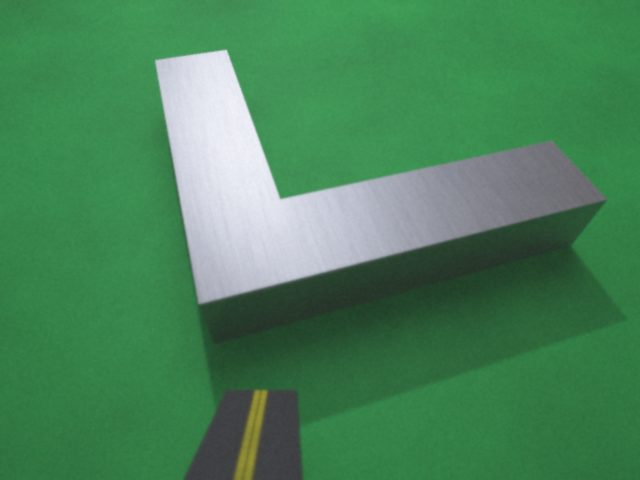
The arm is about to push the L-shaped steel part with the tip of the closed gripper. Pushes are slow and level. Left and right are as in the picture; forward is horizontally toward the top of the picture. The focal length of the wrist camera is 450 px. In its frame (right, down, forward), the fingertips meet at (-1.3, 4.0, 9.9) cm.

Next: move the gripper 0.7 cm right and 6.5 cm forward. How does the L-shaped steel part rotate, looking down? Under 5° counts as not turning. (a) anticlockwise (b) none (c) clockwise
c

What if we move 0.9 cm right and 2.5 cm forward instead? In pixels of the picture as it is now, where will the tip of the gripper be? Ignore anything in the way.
(304, 321)

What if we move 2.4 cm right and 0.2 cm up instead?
(369, 419)

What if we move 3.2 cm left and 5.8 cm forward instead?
(170, 218)
